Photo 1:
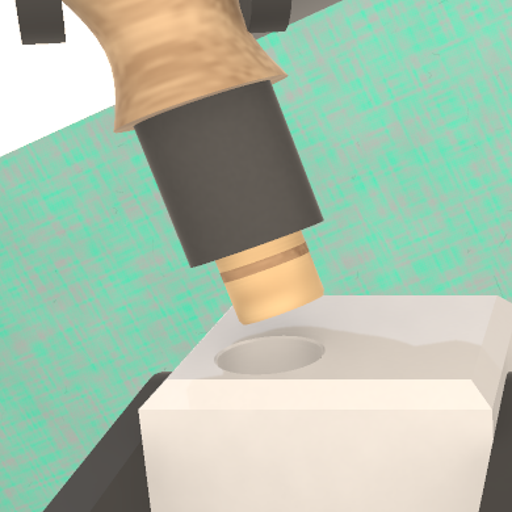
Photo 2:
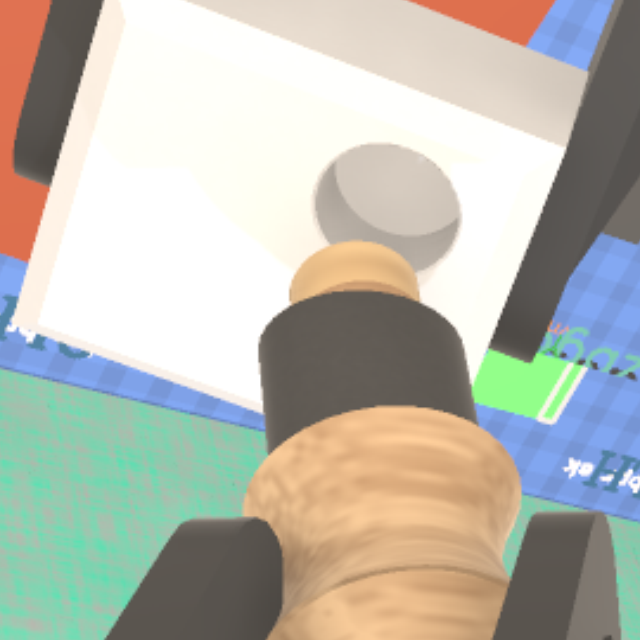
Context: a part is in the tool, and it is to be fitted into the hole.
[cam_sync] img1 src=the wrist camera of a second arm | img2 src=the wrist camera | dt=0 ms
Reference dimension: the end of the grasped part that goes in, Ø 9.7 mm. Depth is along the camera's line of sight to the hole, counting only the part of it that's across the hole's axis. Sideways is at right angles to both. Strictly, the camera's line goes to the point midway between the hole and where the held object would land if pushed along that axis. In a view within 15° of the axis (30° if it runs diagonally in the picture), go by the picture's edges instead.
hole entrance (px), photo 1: (270, 354)
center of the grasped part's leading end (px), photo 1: (283, 309)
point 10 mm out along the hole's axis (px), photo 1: (262, 265)
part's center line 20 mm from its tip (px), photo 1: (215, 137)
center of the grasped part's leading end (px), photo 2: (353, 287)
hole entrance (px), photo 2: (386, 212)
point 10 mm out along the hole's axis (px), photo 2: (361, 268)
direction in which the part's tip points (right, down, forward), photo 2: [-0.25, -0.67, 0.70]
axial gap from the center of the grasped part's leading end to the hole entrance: 3.2 mm
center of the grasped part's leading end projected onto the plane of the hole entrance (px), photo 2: (361, 269)
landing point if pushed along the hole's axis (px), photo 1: (285, 336)
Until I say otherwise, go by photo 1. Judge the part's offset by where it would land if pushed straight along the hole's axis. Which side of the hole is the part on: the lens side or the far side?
the far side
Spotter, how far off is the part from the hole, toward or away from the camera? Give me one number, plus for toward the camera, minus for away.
-5.1 mm
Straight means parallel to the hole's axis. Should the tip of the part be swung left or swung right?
It should be swung left.
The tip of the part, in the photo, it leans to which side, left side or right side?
right
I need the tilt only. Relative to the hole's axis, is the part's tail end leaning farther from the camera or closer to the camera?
farther
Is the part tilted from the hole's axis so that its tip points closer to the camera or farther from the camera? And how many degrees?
14° closer
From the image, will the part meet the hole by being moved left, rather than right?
Yes
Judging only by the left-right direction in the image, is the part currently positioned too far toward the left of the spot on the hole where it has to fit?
No
